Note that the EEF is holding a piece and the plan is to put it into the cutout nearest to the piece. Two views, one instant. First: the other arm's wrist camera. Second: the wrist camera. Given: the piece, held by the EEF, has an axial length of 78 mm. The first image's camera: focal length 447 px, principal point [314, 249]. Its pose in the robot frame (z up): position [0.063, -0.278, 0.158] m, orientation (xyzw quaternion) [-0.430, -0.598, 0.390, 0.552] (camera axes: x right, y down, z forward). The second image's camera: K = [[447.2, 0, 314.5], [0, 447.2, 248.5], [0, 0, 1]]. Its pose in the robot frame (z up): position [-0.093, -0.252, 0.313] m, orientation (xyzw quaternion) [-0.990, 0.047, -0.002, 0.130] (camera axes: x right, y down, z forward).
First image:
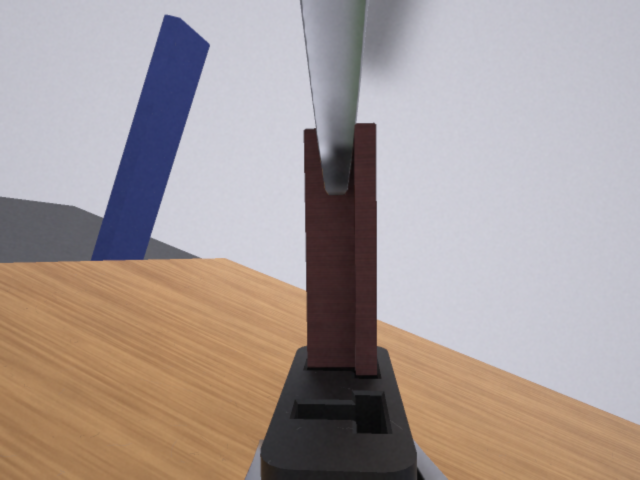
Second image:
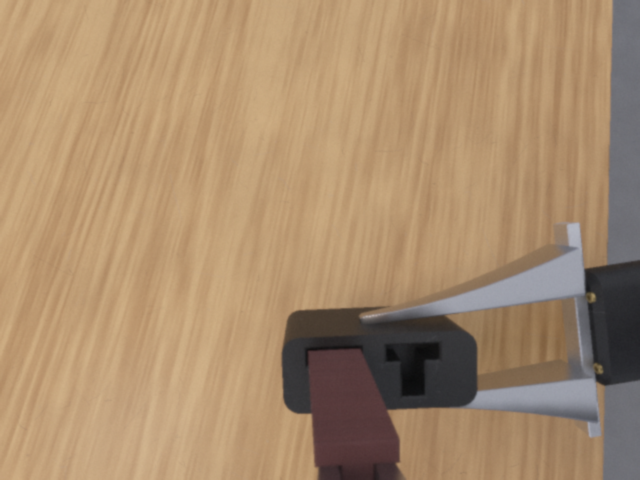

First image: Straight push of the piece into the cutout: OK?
Yes. It's lined up and straight, so guide it straight in.
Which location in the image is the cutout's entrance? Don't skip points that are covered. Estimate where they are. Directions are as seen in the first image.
[341, 364]
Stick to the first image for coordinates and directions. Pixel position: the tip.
[341, 364]
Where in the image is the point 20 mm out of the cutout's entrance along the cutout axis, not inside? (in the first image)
[341, 307]
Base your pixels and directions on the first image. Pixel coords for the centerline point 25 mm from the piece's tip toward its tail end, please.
[340, 291]
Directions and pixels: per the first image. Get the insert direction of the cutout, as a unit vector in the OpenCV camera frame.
[0.01, 1.00, 0.08]
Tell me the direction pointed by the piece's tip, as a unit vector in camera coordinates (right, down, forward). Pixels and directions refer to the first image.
[0.01, 1.00, 0.09]
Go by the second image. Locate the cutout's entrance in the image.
[334, 374]
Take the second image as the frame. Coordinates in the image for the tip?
[335, 374]
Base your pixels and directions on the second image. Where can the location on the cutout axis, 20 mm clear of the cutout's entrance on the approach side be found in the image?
[338, 393]
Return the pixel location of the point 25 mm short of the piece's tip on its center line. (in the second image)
[340, 398]
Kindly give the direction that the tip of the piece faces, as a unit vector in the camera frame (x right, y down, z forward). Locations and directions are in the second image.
[-0.03, -0.08, 1.00]
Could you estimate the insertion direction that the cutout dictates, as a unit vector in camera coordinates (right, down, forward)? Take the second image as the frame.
[-0.02, -0.08, 1.00]
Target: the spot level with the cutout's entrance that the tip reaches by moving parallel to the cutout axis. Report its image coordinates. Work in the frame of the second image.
[334, 374]
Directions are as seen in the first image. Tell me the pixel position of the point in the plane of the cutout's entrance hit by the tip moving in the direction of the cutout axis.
[341, 364]
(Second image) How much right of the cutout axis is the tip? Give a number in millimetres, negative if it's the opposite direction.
0
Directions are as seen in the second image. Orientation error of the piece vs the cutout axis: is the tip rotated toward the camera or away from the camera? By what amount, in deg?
0 deg
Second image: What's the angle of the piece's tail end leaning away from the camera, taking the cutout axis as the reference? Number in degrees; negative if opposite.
0
